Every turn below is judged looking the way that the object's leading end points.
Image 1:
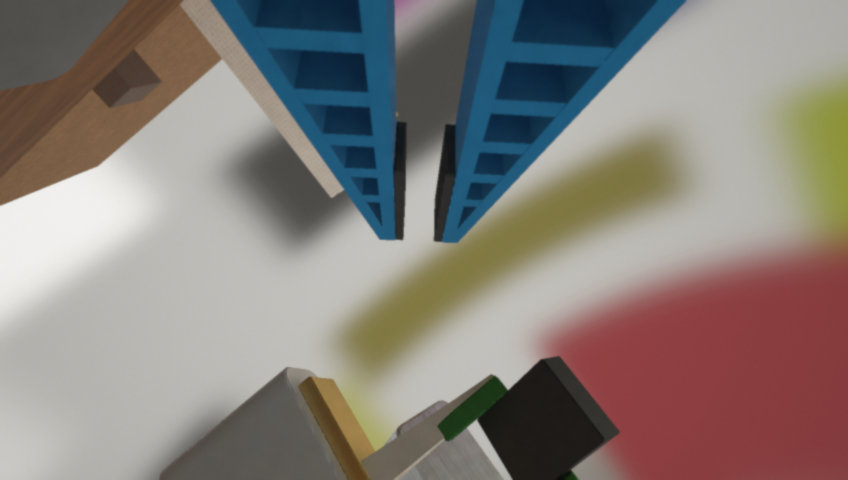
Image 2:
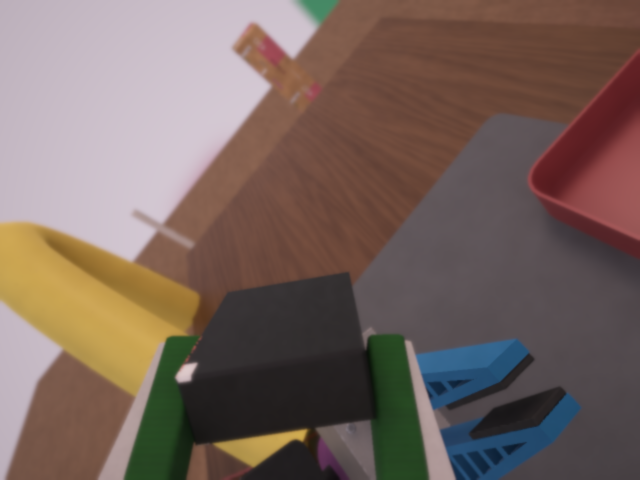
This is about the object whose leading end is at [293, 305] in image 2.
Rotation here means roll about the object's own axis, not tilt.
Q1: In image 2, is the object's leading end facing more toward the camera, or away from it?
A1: away
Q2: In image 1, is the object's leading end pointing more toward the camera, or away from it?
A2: toward
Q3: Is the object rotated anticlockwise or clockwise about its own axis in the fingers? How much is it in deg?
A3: anticlockwise, 10°
